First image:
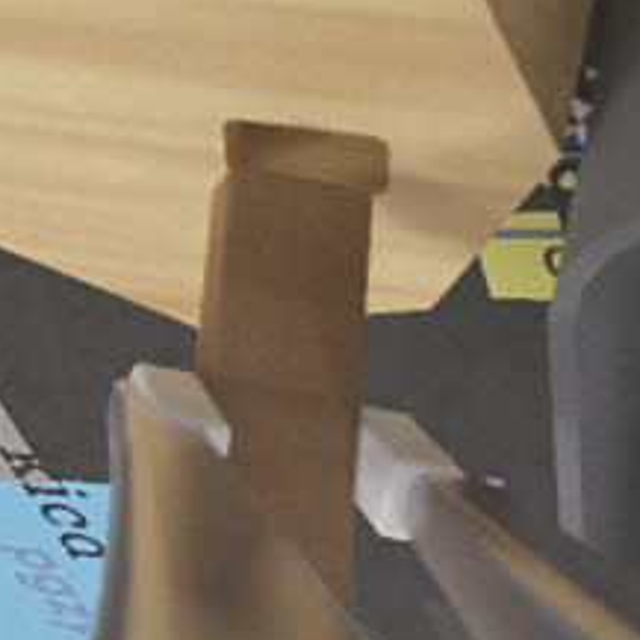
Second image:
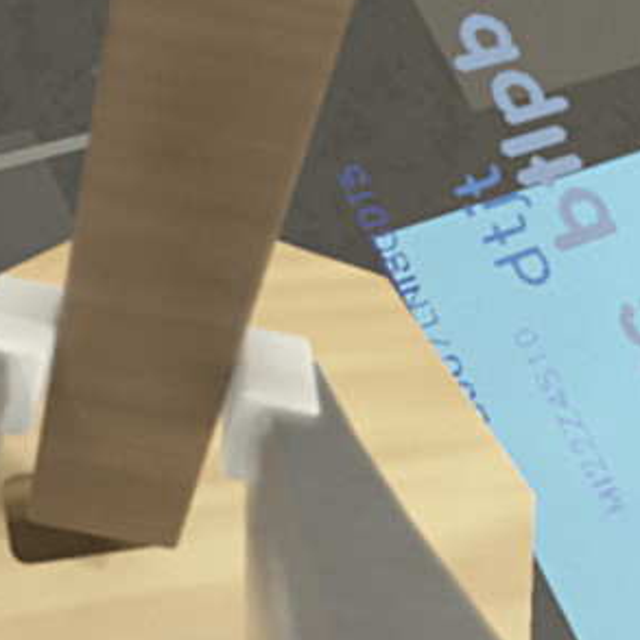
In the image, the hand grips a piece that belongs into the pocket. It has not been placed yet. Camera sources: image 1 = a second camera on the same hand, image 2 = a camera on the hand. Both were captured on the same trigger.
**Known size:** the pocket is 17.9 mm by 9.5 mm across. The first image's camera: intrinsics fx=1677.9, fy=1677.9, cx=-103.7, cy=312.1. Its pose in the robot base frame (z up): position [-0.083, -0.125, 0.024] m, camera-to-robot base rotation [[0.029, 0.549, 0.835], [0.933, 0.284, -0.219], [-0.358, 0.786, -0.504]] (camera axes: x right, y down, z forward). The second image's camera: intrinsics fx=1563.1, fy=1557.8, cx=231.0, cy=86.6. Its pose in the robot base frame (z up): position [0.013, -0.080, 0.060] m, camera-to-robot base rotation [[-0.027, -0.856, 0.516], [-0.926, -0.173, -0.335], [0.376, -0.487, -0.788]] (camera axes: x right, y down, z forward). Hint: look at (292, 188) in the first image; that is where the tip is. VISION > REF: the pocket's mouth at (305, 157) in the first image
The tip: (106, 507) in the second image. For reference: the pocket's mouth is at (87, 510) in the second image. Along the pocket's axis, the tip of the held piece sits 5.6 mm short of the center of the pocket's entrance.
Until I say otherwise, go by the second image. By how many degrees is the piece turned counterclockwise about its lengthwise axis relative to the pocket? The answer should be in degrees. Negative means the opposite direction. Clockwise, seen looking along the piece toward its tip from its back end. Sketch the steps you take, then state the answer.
Across its tip, its midline runs from (38, 493) to (174, 521)
Matched to the pocket, that would run from (38, 520) to (173, 495)
So it's rolled about 24° clockwise
Final answer: -24
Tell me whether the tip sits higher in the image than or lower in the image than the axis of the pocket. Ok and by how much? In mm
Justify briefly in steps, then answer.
Tip at (106, 507), pocket at (87, 510)
Gap along the axis ≈ 5.6 mm
Pushed straight in, it lands at (90, 522)
Its miss has a component of 11.1 px down in the image
Scale that way ≈ 9.5 px/mm
Offset = 11.1 / 9.5 = 1.2 mm
Final answer: lower, 1.2 mm
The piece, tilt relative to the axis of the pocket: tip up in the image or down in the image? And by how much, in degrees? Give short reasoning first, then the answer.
Tip at (106, 507)
50 mm back along its center line: (181, 199)
If it were straight, that would be at (311, 328)
The difference has a component of 119.1 px up in the image
At about 11.68 px/mm, that's 119.1 / 11.68 = 10.2 mm
Its back end leans asin(10.2 / 50) = 12° that way, so its tip points down in the image
Final answer: down, 12°
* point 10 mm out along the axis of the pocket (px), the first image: (283, 227)
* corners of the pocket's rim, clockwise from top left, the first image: (221, 116), (390, 137), (389, 197), (226, 174)
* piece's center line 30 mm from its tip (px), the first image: (270, 458)
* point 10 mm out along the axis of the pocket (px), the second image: (118, 483)
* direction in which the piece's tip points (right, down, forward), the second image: [-0.17, 0.68, 0.71]
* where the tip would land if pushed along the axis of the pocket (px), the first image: (304, 149)
